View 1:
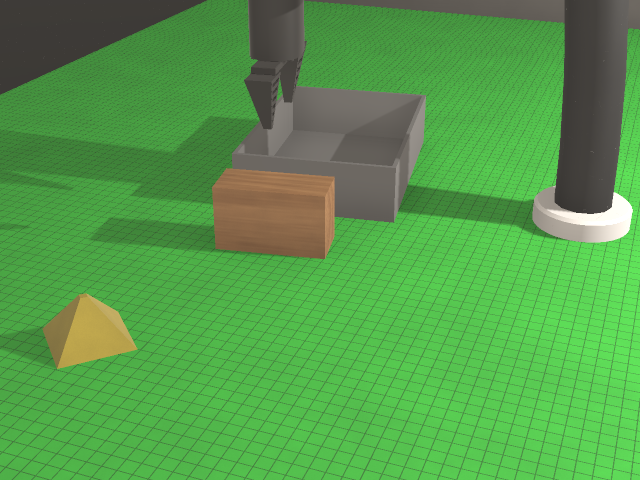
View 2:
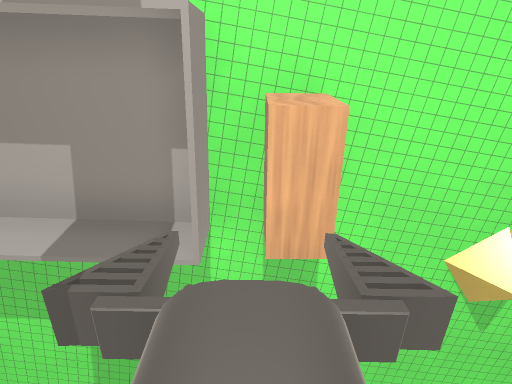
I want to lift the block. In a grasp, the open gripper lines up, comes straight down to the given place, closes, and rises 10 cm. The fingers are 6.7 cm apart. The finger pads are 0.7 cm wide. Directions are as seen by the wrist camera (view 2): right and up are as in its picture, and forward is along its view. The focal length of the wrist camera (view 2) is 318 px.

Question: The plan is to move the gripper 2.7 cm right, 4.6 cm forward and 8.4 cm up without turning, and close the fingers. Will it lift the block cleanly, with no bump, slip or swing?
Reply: No.

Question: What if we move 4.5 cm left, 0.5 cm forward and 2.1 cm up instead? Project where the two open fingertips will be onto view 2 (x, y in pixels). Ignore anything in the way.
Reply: (87, 191) and (228, 193)

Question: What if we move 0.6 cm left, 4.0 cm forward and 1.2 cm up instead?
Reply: (185, 207) and (300, 209)
